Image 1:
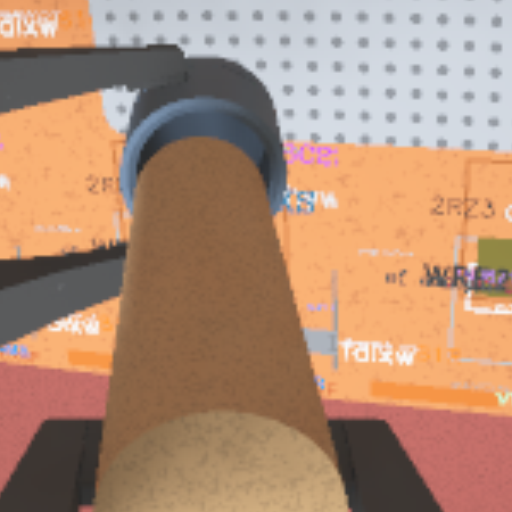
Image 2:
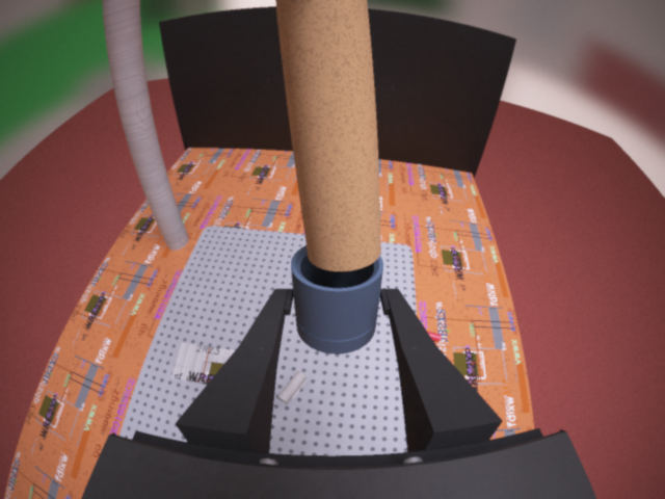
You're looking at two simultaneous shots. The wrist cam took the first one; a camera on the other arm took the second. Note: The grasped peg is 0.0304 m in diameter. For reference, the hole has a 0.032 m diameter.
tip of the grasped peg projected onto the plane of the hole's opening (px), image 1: [200, 189]
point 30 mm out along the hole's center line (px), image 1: [203, 231]
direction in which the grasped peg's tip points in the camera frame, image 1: [-0.02, -0.36, 0.93]
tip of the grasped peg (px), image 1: [200, 200]
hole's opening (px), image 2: [337, 261]
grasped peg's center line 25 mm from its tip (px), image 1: [202, 235]

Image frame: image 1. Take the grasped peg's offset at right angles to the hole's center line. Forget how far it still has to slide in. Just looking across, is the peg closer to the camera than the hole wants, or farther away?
farther away
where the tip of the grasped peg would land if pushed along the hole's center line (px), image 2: [343, 263]

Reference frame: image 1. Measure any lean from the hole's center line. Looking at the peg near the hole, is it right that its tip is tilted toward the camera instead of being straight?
No

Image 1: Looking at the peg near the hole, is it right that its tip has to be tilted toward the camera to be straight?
Yes

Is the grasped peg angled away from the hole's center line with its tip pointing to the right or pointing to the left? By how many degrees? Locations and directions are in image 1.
1° left
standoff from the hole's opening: 6 mm
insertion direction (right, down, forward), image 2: [-0.01, 0.85, 0.53]
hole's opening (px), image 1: [203, 177]
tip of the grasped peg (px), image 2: [344, 250]

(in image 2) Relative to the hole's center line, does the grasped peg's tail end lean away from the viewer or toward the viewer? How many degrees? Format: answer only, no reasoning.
2° away
